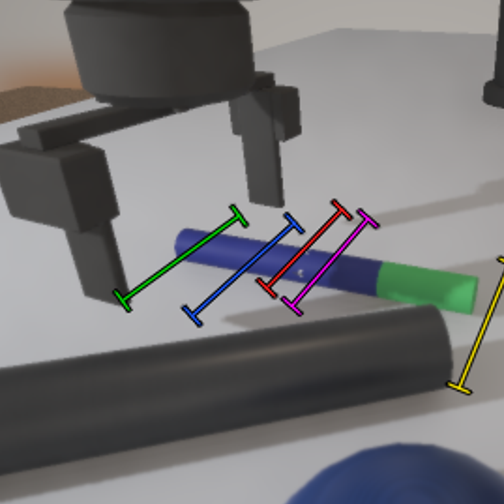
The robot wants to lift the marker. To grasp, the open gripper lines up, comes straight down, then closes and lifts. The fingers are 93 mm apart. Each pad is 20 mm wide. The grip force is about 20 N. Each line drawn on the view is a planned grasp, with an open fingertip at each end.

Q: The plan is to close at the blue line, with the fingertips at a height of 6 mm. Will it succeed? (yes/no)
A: yes
